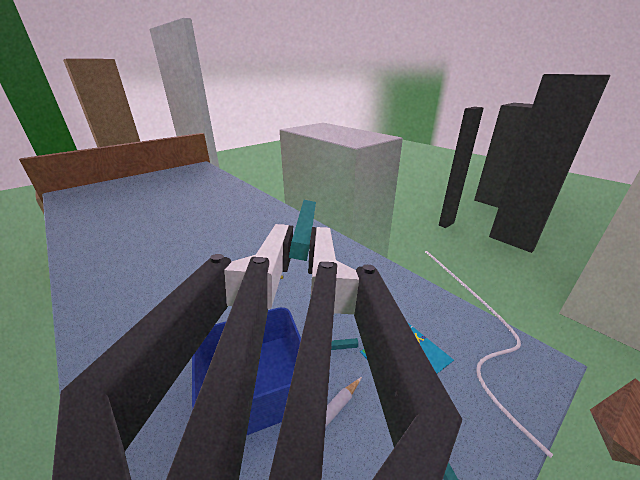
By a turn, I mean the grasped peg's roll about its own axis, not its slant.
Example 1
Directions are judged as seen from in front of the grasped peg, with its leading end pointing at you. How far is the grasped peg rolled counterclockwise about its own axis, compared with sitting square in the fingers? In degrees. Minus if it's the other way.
7
